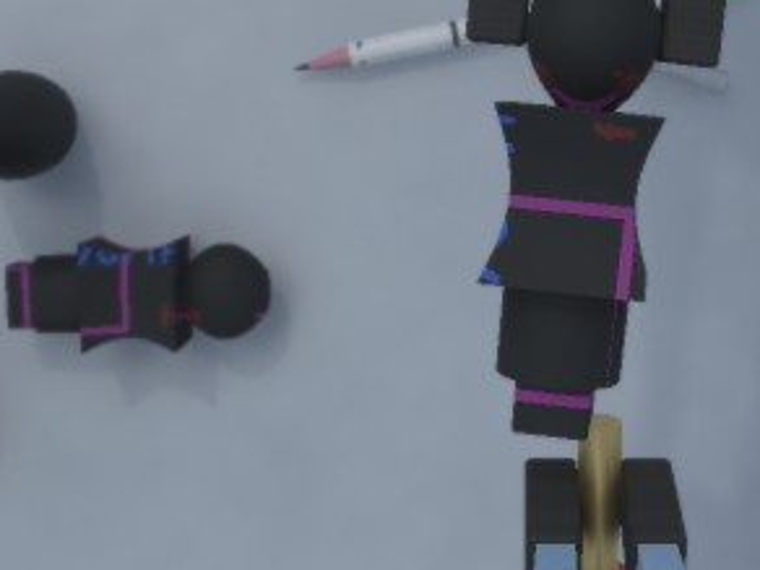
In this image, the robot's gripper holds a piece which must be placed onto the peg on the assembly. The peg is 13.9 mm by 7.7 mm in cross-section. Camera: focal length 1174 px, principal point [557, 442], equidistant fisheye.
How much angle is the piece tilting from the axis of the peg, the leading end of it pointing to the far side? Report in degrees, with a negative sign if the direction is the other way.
+3

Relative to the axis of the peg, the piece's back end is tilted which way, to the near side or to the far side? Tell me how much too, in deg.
3° to the near side

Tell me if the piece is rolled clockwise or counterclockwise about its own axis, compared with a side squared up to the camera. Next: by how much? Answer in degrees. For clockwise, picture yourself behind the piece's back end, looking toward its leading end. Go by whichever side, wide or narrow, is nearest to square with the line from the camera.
3° clockwise

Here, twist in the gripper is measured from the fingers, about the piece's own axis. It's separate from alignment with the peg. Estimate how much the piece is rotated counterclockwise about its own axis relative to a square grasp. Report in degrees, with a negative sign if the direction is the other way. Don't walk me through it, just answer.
-6

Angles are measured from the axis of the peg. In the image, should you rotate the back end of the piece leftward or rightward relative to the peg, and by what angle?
Leftward, 5°

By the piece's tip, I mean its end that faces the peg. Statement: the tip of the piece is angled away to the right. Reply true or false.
false

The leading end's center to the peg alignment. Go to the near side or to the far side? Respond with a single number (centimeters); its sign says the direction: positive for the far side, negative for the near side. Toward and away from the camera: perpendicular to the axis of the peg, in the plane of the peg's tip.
+1.0

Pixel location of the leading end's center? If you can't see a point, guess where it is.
[553, 422]

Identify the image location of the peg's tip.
[600, 421]

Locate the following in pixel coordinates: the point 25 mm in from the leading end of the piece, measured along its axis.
[568, 273]

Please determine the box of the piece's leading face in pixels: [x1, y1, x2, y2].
[510, 403, 593, 441]

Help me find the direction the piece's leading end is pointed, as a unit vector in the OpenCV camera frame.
[-0.10, 0.95, 0.29]

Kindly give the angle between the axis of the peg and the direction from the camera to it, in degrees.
77

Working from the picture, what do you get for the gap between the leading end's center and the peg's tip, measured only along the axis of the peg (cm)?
0.2

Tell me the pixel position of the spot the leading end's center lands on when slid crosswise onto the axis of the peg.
[600, 410]

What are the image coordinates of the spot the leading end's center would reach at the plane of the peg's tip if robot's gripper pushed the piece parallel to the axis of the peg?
[553, 434]

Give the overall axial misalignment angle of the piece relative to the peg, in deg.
6
